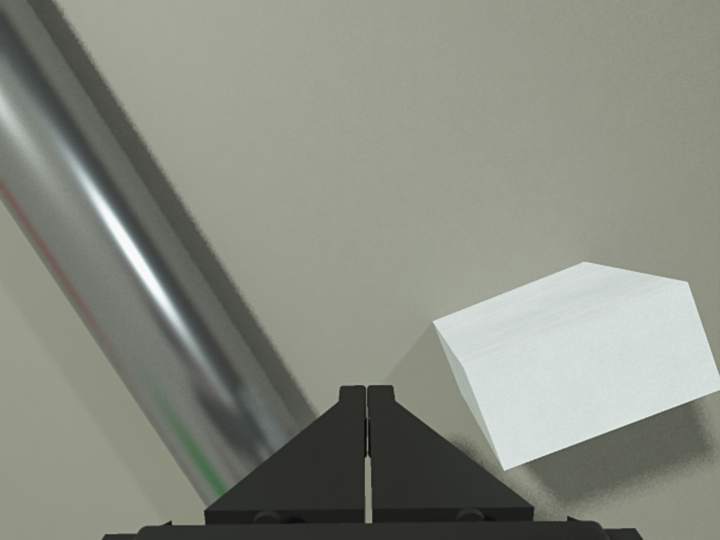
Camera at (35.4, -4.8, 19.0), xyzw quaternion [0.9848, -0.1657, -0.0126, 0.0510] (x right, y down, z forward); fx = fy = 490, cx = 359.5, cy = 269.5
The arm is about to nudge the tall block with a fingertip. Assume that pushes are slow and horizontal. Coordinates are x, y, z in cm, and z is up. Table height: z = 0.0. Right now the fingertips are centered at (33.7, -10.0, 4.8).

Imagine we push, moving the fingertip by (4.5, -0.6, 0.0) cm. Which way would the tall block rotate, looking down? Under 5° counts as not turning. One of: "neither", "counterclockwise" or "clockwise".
neither

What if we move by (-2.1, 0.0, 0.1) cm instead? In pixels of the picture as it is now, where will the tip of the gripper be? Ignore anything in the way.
(301, 426)

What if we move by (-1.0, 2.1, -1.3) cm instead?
(315, 338)

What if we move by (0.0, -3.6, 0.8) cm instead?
(408, 529)

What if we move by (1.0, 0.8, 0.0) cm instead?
(390, 368)

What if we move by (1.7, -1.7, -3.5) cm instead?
(424, 397)

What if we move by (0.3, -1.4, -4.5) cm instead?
(383, 389)
